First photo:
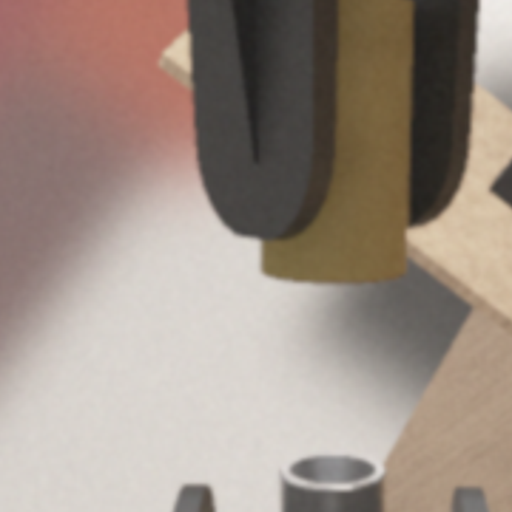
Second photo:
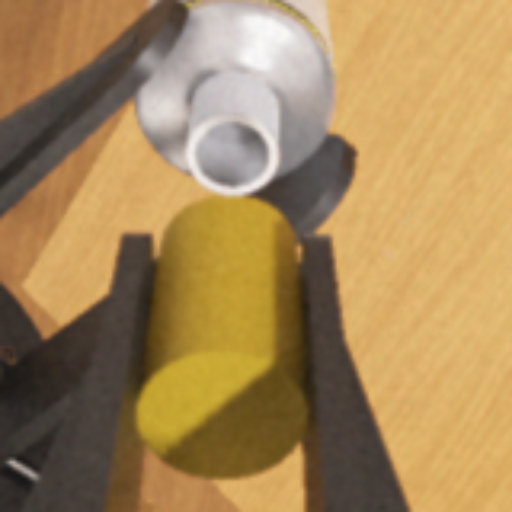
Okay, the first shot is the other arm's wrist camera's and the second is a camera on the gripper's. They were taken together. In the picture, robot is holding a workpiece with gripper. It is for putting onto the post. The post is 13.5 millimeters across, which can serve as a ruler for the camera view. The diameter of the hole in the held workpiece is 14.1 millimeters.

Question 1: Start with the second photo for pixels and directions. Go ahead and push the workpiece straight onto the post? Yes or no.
Yes. It's lined up and straight, so push it straight on.
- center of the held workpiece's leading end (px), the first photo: [333, 272]
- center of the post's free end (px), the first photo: [332, 468]
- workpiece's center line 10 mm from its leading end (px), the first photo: [333, 187]
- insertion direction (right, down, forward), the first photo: [-0.01, 0.95, 0.30]
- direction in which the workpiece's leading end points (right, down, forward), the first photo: [-0.01, 0.95, 0.30]
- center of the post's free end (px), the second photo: [232, 155]
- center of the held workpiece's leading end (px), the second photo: [228, 252]
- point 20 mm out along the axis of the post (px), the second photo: [229, 231]
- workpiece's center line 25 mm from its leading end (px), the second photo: [223, 386]
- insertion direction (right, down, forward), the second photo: [-0.03, -0.48, 0.87]
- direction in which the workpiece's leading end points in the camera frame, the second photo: [-0.03, -0.48, 0.87]
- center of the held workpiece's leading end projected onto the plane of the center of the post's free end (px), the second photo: [232, 155]
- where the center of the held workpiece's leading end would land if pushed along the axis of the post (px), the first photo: [332, 468]
